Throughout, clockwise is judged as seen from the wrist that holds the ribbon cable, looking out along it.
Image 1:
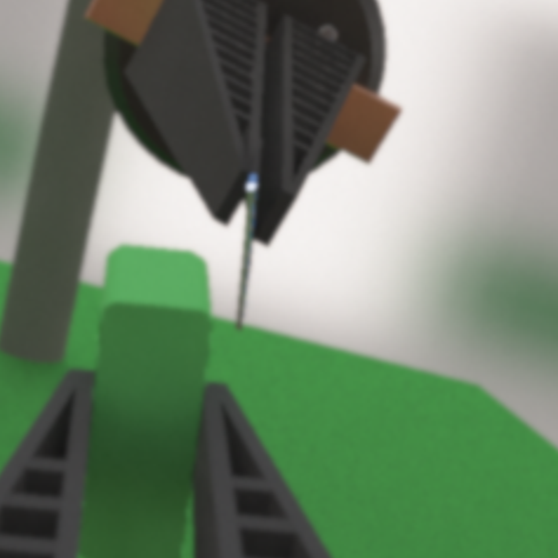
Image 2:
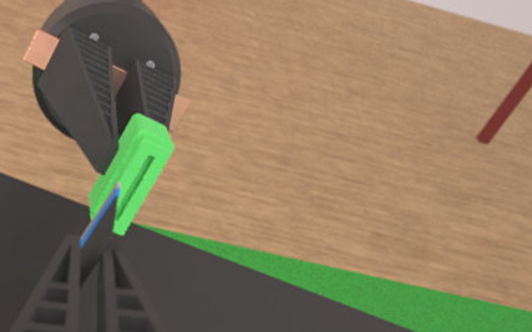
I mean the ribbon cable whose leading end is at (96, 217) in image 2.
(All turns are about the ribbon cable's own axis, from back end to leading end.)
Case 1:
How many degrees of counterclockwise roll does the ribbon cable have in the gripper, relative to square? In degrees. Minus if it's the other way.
-24
